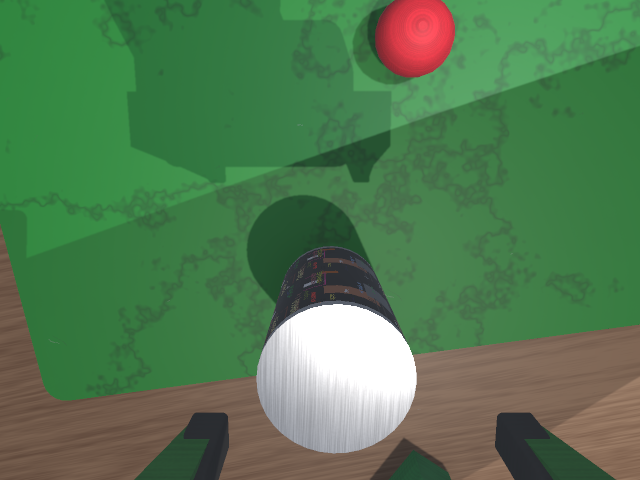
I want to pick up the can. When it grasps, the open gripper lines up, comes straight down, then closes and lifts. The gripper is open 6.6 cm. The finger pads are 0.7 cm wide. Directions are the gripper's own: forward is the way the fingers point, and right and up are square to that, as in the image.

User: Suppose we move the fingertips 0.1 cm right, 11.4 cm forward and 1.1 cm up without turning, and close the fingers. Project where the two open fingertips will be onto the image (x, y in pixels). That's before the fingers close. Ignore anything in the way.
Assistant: [275, 273] and [411, 272]

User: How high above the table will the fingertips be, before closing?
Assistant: 8.1 cm

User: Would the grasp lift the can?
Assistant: No.

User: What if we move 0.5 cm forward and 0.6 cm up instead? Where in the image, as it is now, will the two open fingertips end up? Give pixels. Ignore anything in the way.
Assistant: [231, 397] and [489, 397]
